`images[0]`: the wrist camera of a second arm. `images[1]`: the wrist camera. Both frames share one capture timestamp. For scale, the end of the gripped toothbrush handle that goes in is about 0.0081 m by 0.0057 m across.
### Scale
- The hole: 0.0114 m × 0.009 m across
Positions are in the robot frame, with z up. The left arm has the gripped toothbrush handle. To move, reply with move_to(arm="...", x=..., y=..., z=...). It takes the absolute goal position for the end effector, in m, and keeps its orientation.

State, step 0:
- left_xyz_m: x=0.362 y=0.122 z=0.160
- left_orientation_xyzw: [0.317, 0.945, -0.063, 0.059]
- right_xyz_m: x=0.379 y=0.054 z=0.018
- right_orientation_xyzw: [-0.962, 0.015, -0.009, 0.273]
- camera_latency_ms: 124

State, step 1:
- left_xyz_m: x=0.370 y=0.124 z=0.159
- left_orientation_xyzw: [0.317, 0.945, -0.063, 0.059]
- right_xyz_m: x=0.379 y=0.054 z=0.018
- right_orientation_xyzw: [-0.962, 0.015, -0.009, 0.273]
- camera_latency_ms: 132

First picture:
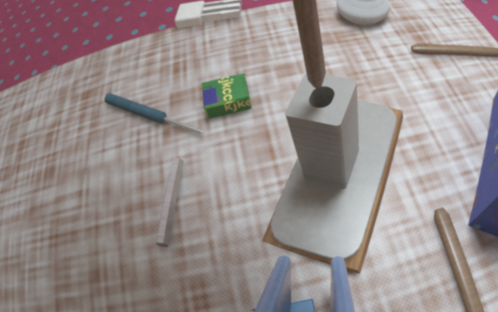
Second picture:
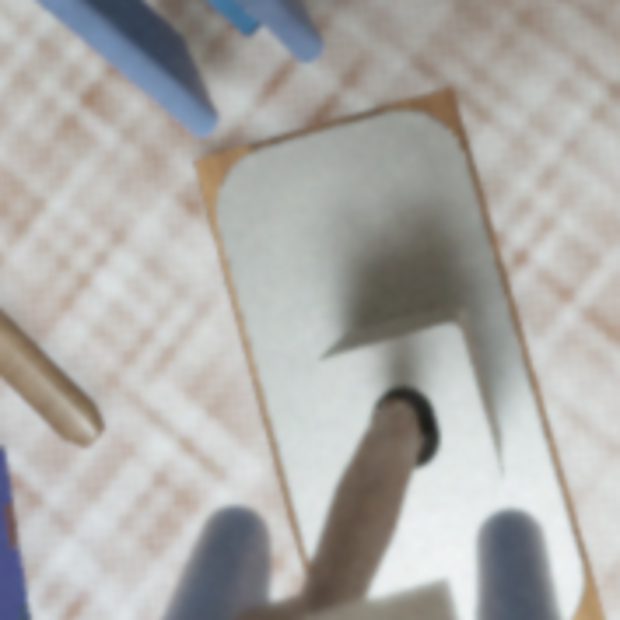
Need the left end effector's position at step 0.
x=0.362 y=0.122 z=0.160

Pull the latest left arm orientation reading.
[0.317, 0.945, -0.063, 0.059]

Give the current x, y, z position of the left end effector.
x=0.370 y=0.124 z=0.159
